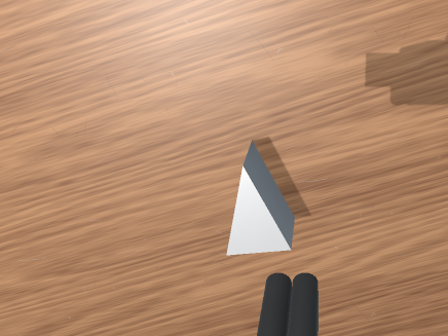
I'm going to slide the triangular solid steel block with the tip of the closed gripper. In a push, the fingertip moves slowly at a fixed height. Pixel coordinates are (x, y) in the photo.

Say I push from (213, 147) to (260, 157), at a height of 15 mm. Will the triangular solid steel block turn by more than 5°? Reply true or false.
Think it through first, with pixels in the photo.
In the photo, it goes mostly right.
The center of mass is at (257, 209). Projected to the push's height, it's at (258, 205).
The push's line passes above the center of mass.
Pushing right, above the center of mass, turns it clockwise.
Answer: true
